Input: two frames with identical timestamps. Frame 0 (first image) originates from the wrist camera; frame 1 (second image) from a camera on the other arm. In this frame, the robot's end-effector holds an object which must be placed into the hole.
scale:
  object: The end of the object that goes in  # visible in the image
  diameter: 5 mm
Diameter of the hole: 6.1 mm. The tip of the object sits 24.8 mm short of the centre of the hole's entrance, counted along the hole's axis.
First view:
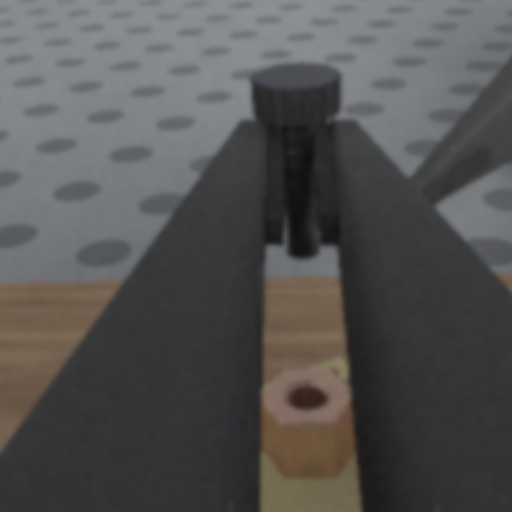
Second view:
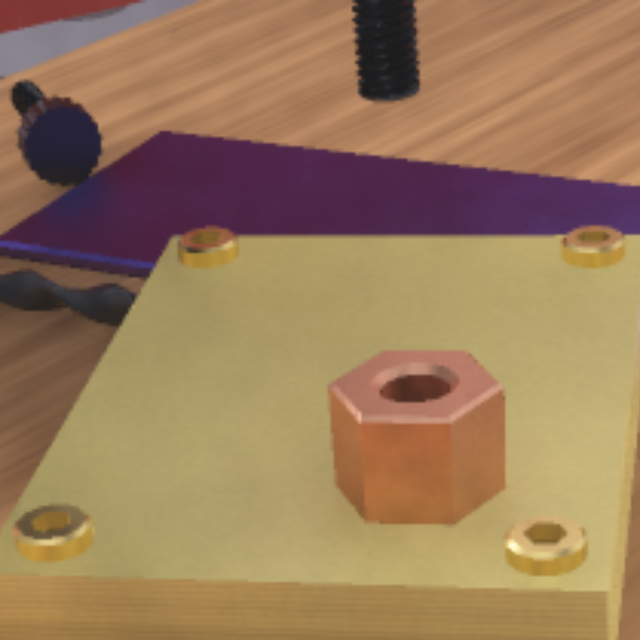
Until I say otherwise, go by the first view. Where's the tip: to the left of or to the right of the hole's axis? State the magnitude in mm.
0.5 mm right
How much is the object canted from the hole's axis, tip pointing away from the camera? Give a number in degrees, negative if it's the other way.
0
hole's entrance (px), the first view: (307,394)
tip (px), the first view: (302,252)
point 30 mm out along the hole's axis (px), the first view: (297,217)
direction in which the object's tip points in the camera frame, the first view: [0.07, 0.94, 0.35]
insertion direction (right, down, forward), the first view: [0.08, 0.94, 0.34]
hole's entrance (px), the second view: (415,382)
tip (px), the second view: (389,91)
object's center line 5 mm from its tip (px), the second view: (385,26)
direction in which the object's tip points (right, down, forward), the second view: [0.08, 0.77, 0.64]
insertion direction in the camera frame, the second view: [0.07, 0.77, 0.63]
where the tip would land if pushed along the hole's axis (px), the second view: (404,382)
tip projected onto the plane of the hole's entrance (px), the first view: (310,397)
